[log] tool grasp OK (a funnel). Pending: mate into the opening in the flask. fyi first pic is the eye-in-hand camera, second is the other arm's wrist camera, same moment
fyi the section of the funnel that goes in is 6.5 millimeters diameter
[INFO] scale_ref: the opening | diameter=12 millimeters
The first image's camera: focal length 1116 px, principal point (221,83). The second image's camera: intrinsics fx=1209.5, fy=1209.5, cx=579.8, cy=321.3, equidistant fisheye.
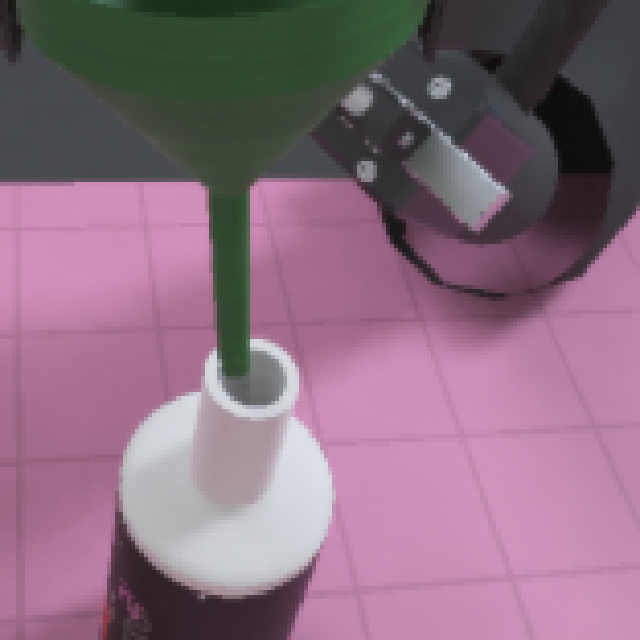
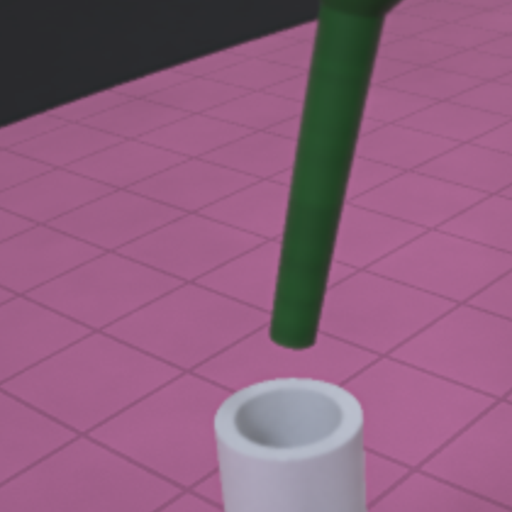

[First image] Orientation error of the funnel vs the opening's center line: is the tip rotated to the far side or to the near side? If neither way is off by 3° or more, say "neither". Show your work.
If it were straight, the funnel would be seen about 37° from end-on
It's seen about 43° from end-on
Its back end leans 43 - 37 = 6° to the far side, so its tip points to the near side
=> near side
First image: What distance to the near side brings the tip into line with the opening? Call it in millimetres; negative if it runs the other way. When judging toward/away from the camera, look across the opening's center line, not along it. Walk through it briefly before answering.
The first image: tip at (234,366), opening at (252,376)
The second image: tip at (292,337), opening at (288,417)
Let g be the gap along the axis, d the offset away from the first image's camera, and s the offset to the right in the first image
s ≈ -3.3 mm
In the first image it looks 0.9 mm out along the axis: 0.6 g + 0.8 d + 0.01 s = 0.9
In the second image it looks 8.7 mm out along the axis: 0.84 g - 0.49 d - 0.25 s = 8.7
Solving: g = 7.0 mm, d = -4.1 mm
=> -4.1
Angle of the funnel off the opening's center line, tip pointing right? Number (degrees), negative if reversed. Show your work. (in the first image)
Tip at (234,366)
50 mm back along its center line: (226,110)
If it were straight, that would be at (283,139)
The difference has a component of 63.5 px left
At about 7.28 px/mm, that's 63.5 / 7.28 = 8.7 mm
Its back end leans asin(8.7 / 50) = 10° that way, so its tip points right
=> 10
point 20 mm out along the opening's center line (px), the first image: (270,300)
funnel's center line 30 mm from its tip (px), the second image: (339,77)
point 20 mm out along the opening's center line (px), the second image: (278,251)
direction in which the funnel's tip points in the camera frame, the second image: [-0.25, 0.87, 0.42]
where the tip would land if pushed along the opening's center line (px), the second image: (295,391)
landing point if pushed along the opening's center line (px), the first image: (229,392)
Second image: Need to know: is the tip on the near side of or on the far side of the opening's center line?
far side
